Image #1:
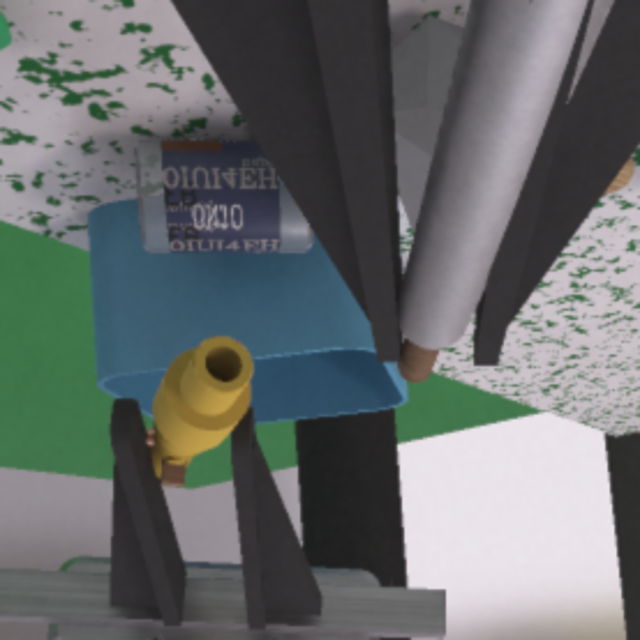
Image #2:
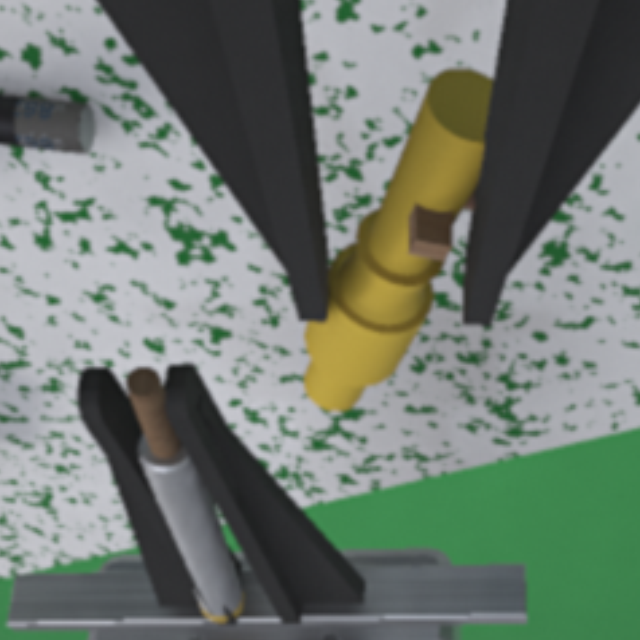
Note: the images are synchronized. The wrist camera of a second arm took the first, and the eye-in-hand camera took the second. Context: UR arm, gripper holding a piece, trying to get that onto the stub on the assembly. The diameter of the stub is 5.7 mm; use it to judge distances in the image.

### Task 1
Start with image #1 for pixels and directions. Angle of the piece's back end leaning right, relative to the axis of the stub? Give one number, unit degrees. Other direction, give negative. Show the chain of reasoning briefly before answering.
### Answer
Leading end at [223, 364]
50 mm back along its center line: [177, 438]
If it were straight, that would be at [242, 440]
The difference has a component of 64.0 px left
At about 4.83 px/mm, that's 64.0 / 4.83 = 13.3 mm
Its back end leans asin(13.3 / 50) = 15° that way, so its leading end points right
Answer: -15
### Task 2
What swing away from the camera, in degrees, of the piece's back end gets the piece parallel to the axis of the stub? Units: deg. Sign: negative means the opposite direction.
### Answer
1
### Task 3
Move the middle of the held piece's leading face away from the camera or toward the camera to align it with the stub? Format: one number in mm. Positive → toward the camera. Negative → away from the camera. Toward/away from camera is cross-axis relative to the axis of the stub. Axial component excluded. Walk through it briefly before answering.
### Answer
Image #1: leading end at [223, 364], stub at [414, 366]
Image #2: leading end at [332, 385], stub at [143, 381]
Let g be the gap along the axis, d the offset away from image #1's camera, and s the offset to the right in image #1
s ≈ -31.2 mm
In image #1 it looks 10.0 mm out along the axis: 0.34 g - 0.91 d - 0.26 s = 10.0
In image #2 it looks -10.0 mm out along the axis: 0.54 g + 0.78 d + 0.33 s = -10.0
Solving: g = 2.3 mm, d = -1.2 mm
Answer: -1.2
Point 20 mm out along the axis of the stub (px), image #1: [403, 400]
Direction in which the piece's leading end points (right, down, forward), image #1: [0.38, -0.14, -0.91]
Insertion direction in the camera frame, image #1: [0.12, -0.14, -0.98]
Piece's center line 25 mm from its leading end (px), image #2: [373, 303]
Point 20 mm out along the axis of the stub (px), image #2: [118, 312]
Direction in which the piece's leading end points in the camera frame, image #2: [-0.27, 0.36, 0.89]
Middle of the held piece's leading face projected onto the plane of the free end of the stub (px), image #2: [333, 392]
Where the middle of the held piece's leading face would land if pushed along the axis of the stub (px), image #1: [222, 359]
